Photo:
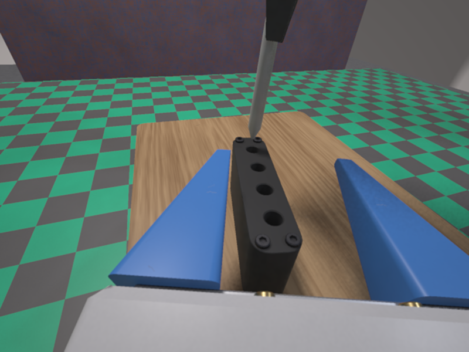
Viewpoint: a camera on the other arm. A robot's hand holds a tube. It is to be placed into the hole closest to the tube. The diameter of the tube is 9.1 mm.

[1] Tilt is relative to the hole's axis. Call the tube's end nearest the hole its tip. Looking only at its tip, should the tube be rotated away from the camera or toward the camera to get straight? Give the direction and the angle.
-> Away from the camera, 8°
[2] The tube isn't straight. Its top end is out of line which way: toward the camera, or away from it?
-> away
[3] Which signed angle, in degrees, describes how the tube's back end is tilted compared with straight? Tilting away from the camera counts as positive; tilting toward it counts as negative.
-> +8°
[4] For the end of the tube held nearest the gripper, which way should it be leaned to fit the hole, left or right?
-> left
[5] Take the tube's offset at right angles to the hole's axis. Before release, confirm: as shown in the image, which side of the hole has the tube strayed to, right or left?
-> Left
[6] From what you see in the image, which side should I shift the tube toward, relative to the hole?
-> The right
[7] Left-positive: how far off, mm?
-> 1.2 mm
